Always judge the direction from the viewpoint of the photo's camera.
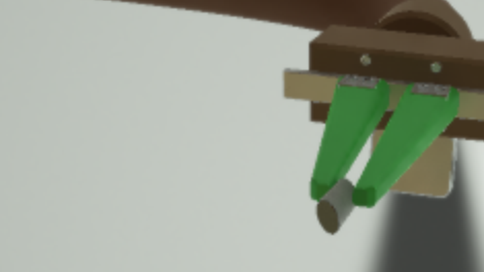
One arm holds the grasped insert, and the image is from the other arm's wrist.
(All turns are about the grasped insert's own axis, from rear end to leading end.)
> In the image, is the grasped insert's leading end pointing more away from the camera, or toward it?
Toward
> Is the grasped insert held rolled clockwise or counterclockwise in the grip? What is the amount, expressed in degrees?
Counterclockwise, 24 deg
